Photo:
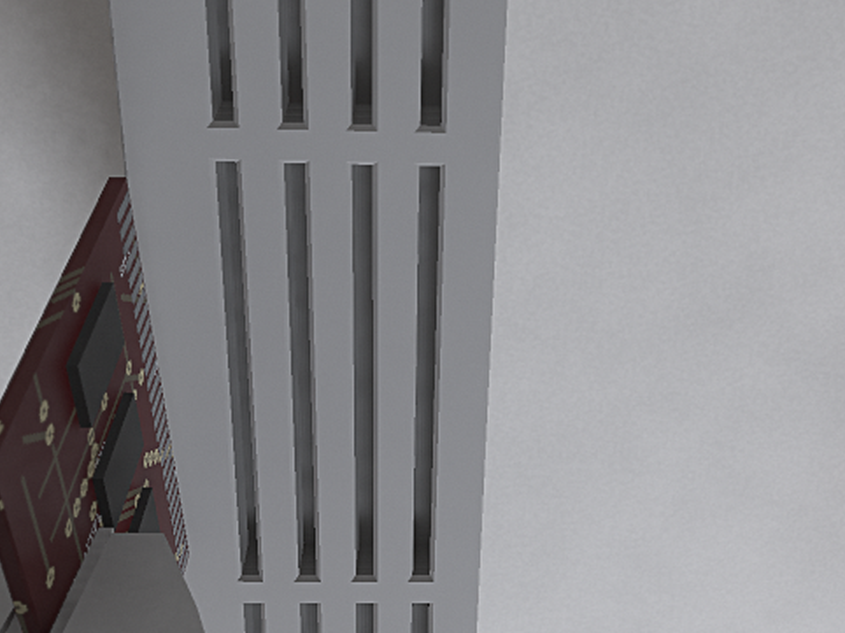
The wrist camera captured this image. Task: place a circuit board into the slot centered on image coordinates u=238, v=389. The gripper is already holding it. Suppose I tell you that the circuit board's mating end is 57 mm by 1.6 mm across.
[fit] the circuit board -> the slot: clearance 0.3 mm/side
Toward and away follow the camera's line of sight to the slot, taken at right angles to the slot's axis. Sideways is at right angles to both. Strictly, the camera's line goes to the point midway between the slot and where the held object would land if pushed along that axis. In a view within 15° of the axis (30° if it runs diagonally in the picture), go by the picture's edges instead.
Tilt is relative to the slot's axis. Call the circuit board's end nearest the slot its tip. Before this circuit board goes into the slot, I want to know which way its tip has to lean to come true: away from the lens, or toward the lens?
Away from the lens
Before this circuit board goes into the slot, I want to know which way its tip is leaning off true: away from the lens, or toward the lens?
Toward the lens
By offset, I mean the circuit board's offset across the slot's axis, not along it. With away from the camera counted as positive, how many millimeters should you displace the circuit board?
2.2 mm
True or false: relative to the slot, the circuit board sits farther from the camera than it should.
False
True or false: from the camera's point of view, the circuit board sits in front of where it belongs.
True
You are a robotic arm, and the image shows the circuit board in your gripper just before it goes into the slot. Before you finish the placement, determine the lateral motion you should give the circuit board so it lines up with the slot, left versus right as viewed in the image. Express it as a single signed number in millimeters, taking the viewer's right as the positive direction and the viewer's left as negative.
+8.7 mm
